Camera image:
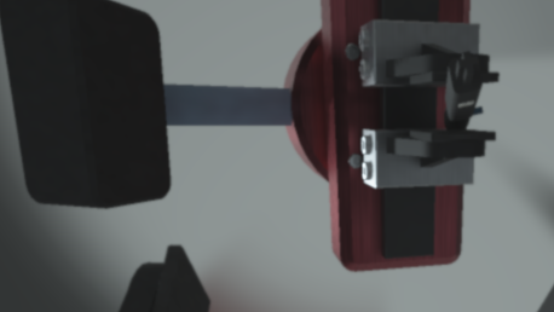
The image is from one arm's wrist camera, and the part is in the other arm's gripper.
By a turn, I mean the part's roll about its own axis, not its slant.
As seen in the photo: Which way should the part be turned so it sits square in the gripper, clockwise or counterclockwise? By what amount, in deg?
Clockwise, 12 degrees
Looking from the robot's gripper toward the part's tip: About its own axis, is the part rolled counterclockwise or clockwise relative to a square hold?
Clockwise
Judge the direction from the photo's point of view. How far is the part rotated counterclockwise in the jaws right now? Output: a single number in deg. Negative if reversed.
12
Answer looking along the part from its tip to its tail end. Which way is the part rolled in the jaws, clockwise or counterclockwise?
Counterclockwise
